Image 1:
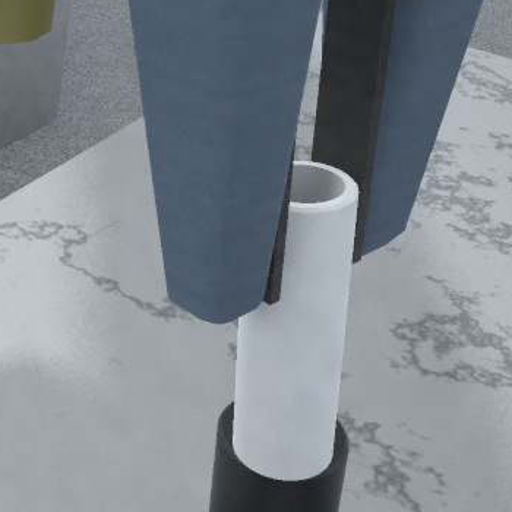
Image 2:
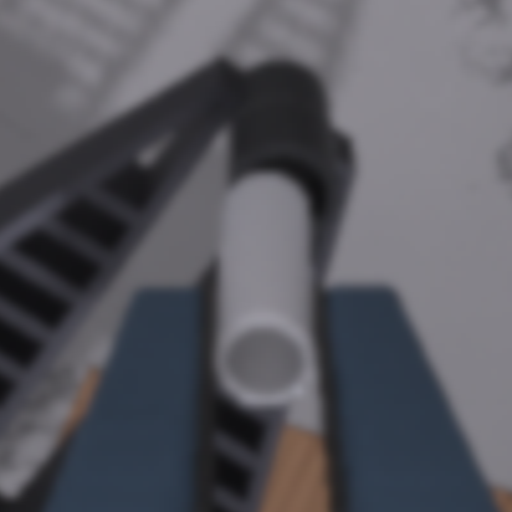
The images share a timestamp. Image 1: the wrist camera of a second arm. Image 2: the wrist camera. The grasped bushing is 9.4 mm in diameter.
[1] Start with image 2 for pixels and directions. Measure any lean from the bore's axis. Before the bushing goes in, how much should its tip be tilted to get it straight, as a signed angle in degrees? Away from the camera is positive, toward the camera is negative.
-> -2.5°
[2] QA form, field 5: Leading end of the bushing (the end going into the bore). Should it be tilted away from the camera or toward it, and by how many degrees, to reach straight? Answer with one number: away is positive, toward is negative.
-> -2.5°
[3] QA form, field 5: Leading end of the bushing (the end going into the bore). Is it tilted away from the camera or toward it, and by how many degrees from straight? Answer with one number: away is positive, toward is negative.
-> 2.5°
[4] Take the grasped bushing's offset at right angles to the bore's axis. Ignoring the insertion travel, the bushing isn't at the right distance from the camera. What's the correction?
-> Bring it closer to the camera.
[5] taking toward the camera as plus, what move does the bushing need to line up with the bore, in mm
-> +1.7 mm
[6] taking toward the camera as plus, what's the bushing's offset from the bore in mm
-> -1.7 mm
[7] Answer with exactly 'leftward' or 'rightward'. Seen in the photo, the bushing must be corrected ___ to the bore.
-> rightward
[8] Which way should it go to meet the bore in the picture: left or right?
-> Right
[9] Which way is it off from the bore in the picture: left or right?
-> Left
